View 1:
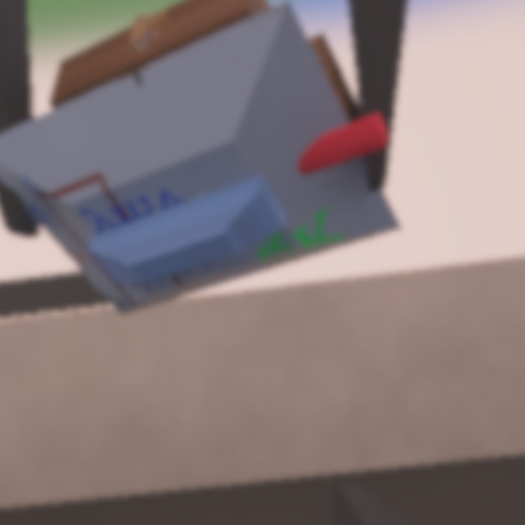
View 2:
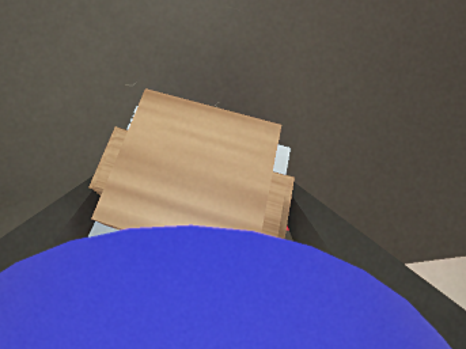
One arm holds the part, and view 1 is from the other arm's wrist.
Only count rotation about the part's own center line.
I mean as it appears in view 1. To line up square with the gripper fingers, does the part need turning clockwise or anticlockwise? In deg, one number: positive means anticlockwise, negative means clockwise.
-15

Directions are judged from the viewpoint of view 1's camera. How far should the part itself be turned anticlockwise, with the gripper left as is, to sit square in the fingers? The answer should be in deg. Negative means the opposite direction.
-15
